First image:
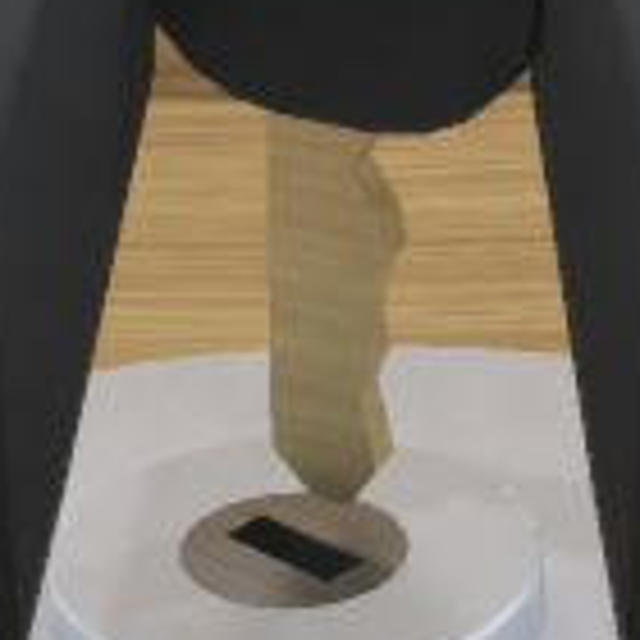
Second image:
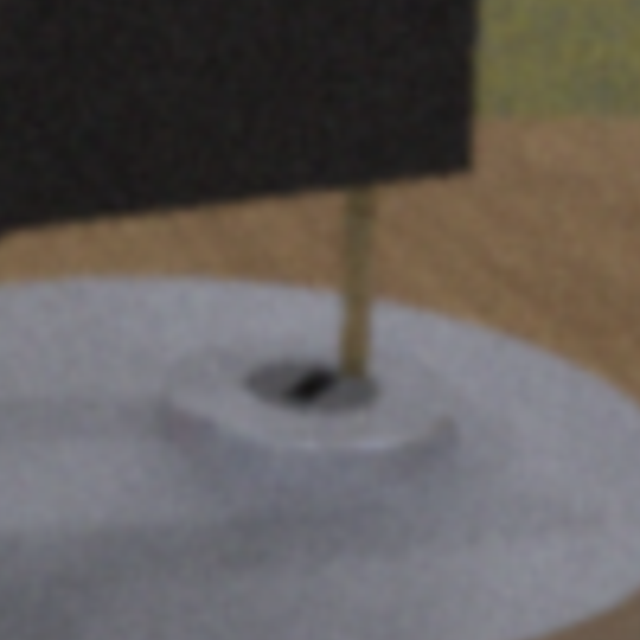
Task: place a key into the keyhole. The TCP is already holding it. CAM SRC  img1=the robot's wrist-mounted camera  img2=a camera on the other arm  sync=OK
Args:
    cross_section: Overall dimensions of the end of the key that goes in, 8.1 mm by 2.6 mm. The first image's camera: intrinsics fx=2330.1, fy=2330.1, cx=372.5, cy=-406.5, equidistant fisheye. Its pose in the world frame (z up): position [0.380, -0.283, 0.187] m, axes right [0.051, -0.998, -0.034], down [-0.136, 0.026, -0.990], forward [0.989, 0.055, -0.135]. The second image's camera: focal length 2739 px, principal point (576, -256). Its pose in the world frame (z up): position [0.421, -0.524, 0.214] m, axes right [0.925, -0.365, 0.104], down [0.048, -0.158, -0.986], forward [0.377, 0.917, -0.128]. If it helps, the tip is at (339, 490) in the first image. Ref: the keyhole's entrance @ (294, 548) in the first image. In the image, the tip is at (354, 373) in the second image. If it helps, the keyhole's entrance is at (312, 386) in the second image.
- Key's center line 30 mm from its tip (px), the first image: (338, 55)
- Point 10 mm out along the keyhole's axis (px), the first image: (286, 407)
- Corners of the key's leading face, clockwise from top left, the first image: (331, 475), (366, 485), (348, 506), (312, 496)
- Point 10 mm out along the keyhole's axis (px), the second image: (321, 291)
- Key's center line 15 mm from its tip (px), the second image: (359, 233)
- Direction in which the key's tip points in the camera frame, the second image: [-0.05, 0.98, 0.19]
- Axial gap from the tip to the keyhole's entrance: 2.2 mm
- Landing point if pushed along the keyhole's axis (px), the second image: (352, 394)
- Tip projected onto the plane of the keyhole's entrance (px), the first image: (341, 521)
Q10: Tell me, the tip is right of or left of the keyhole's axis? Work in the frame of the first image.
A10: Right
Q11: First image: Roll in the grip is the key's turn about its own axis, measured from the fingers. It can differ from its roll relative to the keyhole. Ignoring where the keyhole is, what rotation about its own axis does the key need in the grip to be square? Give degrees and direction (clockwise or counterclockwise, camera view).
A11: 25.1° counterclockwise
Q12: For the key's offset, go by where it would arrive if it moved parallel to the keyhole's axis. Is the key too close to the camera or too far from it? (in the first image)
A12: Too far
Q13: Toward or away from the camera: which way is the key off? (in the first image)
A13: Away from the camera
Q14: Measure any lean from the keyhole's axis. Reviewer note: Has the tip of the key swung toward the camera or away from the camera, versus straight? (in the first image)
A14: The tip has swung 4.6° away from the camera.
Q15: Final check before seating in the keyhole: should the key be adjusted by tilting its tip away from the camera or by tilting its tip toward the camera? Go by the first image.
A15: It should be adjusted by tilting its tip 4.6° toward the camera.
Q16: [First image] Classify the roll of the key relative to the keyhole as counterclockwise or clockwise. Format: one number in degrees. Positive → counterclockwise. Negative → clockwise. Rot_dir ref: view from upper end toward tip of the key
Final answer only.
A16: 16.9
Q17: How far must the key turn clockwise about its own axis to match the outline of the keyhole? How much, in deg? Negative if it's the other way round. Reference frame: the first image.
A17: 16.9
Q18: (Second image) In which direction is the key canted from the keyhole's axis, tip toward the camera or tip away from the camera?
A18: Away
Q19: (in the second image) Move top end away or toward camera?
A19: away
